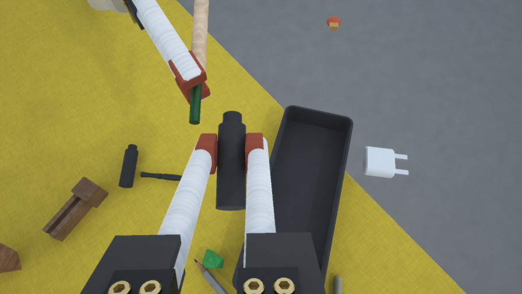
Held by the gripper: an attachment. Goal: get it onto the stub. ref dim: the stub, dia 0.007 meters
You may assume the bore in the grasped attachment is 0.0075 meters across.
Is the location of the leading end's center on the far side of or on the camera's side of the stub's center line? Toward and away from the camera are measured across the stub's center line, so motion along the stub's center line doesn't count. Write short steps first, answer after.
Leading end at (232, 114), stub at (194, 122)
Gap along the axis ≈ 0.1 mm
Pushed straight on, it lands at (232, 114)
Its miss has a component of 9.9 px towards the camera
Scale that way ≈ 0.66 px/mm
Offset = 9.9 / 0.66 = 15.0 mm
Final answer: Camera's side

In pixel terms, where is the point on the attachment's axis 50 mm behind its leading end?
(231, 194)

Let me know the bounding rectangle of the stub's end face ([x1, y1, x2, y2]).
[189, 120, 199, 124]

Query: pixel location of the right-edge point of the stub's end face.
(199, 122)

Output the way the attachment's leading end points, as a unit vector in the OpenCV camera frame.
[-0.02, -0.94, 0.34]

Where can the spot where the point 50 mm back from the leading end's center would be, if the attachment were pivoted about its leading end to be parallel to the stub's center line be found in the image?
(231, 194)
